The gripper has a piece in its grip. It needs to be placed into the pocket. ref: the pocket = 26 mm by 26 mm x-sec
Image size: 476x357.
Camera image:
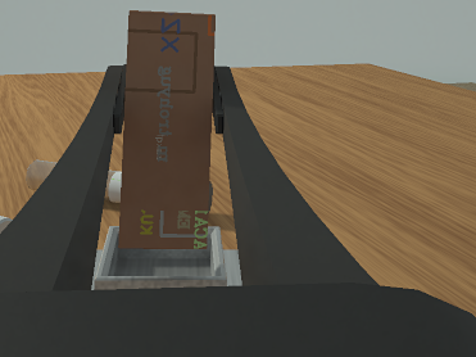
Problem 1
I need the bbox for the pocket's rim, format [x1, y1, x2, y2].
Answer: [107, 229, 215, 273]

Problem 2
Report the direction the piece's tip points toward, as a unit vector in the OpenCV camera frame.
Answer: [-0.04, 1.00, -0.05]

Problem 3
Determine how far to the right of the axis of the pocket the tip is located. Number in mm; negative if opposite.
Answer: -0.2

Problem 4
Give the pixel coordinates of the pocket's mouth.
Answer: (163, 249)

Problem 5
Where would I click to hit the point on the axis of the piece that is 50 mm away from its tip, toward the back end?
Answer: (171, 30)

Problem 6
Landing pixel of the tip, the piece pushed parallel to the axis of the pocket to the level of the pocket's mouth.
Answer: (162, 273)

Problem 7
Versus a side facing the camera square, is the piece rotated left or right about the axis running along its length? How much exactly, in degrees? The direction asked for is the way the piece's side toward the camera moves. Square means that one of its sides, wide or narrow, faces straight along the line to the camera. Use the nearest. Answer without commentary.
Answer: 0°

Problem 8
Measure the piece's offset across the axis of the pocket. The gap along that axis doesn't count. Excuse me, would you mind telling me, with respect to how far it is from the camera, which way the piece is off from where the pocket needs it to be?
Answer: Too near the camera

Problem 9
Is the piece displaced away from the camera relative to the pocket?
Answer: No

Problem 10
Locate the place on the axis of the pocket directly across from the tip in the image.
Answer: (164, 217)

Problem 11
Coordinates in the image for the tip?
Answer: (163, 239)

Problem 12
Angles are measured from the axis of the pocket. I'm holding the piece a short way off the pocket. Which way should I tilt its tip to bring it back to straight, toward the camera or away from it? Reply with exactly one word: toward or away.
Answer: away

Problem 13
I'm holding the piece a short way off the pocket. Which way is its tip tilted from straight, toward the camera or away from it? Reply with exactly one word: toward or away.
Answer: toward

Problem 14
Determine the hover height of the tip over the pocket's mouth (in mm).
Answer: 8.7 mm

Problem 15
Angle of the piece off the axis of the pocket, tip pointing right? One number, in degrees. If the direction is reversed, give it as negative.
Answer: -1

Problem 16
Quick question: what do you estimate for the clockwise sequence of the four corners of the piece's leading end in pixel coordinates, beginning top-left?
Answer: (123, 229), (202, 230), (206, 249), (118, 248)

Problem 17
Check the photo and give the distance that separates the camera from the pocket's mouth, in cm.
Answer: 17.8 cm

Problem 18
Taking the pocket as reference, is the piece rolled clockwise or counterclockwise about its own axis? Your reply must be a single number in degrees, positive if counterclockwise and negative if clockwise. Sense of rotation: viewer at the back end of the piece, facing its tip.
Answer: 1
